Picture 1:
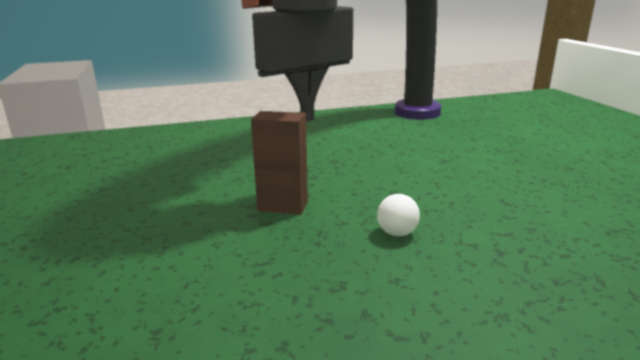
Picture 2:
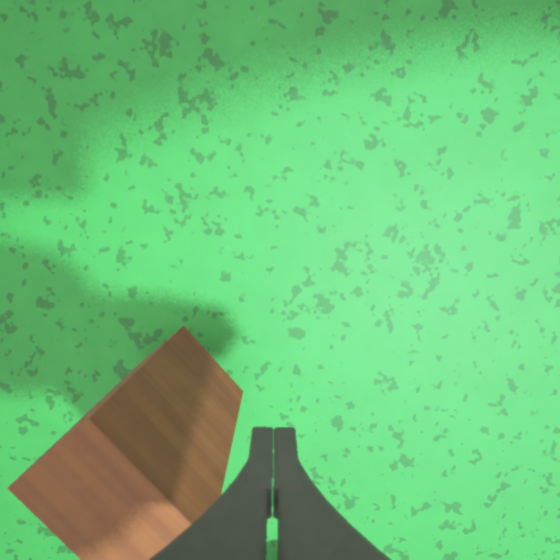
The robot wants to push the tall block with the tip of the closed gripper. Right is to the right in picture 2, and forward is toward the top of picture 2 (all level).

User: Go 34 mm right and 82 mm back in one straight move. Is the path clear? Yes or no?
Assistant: Yes
